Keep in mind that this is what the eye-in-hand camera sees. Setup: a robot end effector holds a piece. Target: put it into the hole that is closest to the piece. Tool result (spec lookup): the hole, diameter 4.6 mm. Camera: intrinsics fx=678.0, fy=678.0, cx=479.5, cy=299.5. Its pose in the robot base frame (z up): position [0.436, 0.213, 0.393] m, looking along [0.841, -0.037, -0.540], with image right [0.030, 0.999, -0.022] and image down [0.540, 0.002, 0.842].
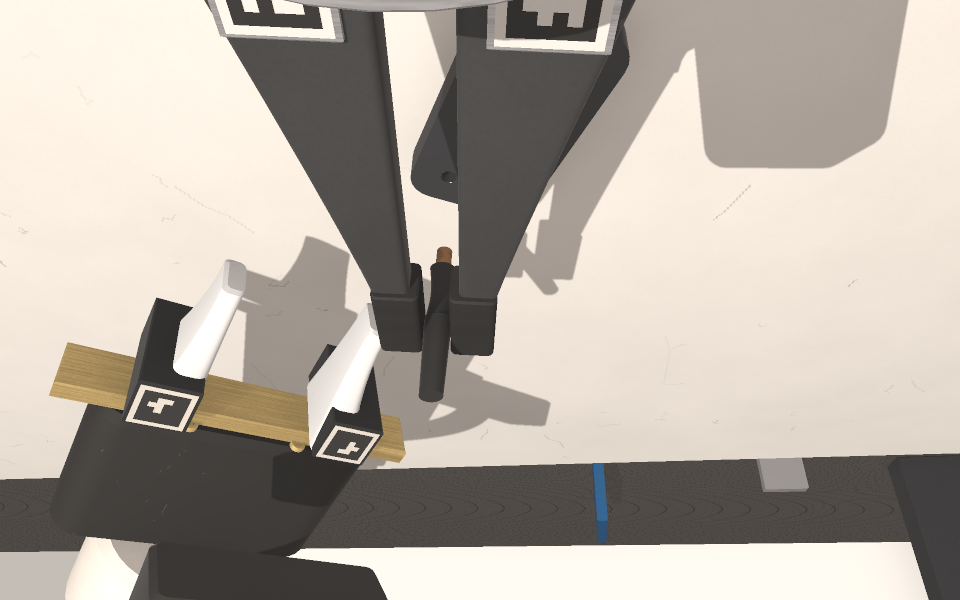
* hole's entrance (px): x=448, y=177
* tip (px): x=444, y=250
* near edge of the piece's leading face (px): x=445, y=246
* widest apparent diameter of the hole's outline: 16 px
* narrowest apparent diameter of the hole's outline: 11 px
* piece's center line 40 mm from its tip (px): x=431, y=390
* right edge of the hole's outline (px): x=457, y=177
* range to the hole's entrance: 19.3 cm
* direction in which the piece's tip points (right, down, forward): [0.05, -0.84, 0.55]
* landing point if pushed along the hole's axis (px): x=449, y=179

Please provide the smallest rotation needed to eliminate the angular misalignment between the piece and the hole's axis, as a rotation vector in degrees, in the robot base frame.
[-1, 1, 0]

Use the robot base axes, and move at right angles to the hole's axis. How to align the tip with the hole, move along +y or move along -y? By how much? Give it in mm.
0.0 mm

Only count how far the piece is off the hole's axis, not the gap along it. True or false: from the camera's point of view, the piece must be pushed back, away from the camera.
False

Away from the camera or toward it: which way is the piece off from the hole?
away

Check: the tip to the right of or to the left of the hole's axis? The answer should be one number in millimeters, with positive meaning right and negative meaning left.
0.1

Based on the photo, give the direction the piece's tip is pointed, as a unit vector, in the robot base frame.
[0.01, 0.03, -1.00]

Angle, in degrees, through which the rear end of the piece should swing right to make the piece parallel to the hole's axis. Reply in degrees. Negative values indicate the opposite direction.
1
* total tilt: 2°
